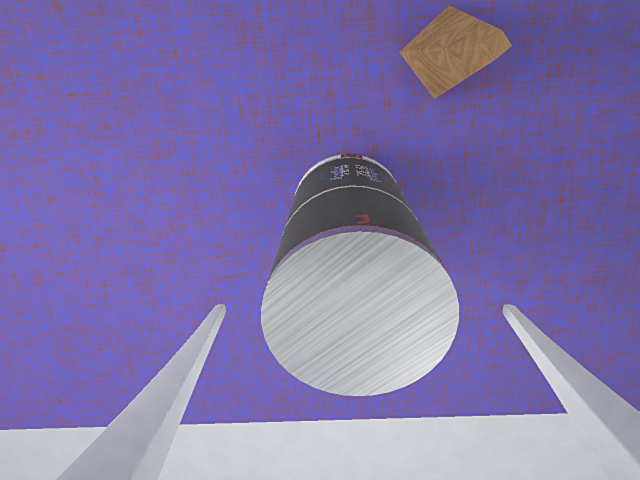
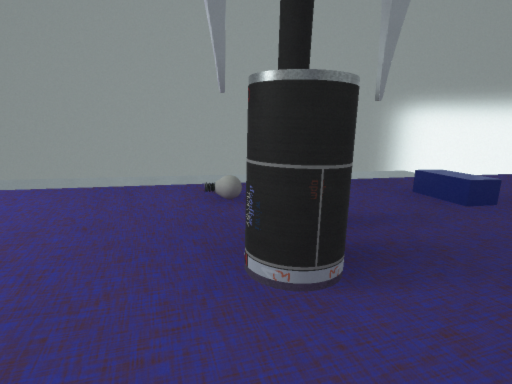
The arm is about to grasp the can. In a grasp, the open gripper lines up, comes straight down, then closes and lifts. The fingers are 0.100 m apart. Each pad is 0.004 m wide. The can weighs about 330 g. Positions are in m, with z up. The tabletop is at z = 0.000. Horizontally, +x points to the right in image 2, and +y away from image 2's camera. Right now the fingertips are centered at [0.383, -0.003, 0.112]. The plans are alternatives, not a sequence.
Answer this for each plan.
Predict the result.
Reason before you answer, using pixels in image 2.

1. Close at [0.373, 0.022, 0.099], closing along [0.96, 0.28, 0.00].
Open fingertips: [212, 115] and [346, 120]
Their height above the table: 0.099 m
Way in: clear.
The fingers overlap it by 0.023 m from their tips.
They meet a corner or a slope.
That's too steep for friction to hold.
Answer: It slips out as the fingers close.

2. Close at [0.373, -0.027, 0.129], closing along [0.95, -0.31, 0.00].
Open fingertips: [208, 61] and [398, 53]
Their height above the table: 0.129 m
Way in: clear.
Between the pads: nothing. They close 0.007 m short of it.
Answer: The fingers miss it, and close on air.

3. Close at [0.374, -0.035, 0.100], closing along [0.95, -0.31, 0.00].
Open fingertips: [208, 112] and [400, 114]
Their height above the table: 0.100 m
Way in: clear.
The fingers overlap it by 0.022 m from their tips.
They meet a corner or a slope.
That's too steep for friction to hold.
Answer: It slips out as the fingers close.
